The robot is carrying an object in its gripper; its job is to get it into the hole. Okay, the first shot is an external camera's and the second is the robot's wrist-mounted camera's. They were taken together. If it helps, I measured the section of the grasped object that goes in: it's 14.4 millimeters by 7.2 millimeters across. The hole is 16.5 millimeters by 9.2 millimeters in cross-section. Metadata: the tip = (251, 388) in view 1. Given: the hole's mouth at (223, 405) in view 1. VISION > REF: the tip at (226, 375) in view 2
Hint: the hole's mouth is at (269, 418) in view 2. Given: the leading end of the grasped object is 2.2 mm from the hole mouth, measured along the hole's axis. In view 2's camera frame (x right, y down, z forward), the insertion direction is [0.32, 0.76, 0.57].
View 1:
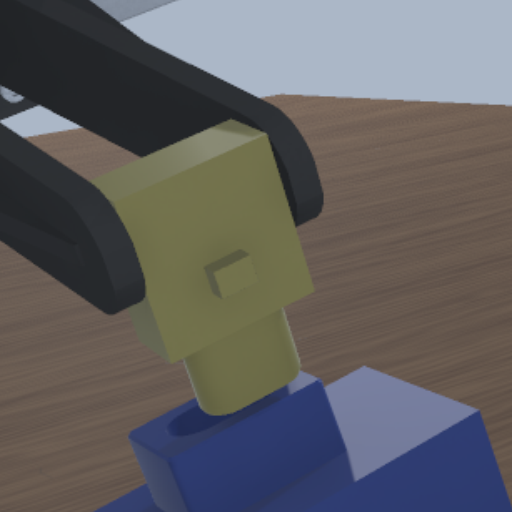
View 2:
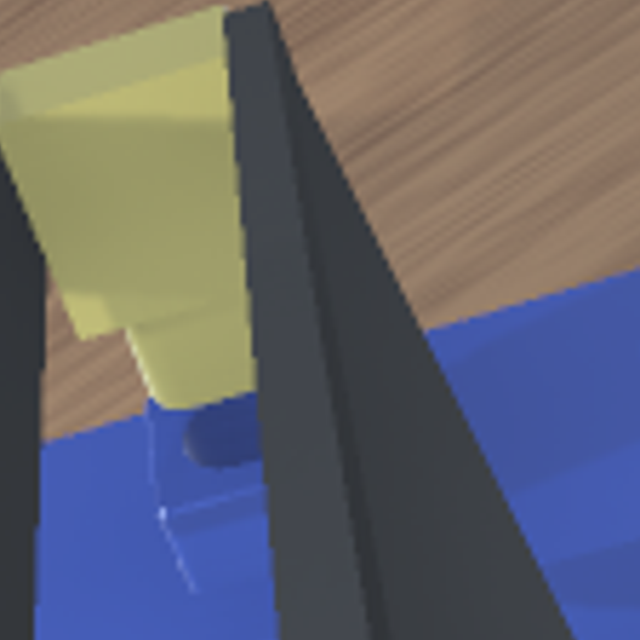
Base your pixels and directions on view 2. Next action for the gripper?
Tilt the object's rear end 8° towards the camera, pivoting on its tip. Shift the object 2.1 mm right and 5.1 mm towards the camera. Then push it straight in.
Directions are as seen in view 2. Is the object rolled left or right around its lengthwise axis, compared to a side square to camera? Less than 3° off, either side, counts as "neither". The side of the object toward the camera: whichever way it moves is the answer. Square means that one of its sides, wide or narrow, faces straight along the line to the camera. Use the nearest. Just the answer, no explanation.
Left
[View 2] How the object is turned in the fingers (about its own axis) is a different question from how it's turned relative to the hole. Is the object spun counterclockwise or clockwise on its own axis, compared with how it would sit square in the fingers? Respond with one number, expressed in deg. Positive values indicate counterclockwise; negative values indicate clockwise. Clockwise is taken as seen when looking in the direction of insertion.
0
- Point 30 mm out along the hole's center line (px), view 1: (143, 200)
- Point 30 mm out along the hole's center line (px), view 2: (167, 170)
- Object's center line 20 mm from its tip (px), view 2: (159, 196)
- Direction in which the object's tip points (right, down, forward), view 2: [0.31, 0.84, 0.45]
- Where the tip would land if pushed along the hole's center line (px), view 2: (233, 392)
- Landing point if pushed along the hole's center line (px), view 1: (257, 402)
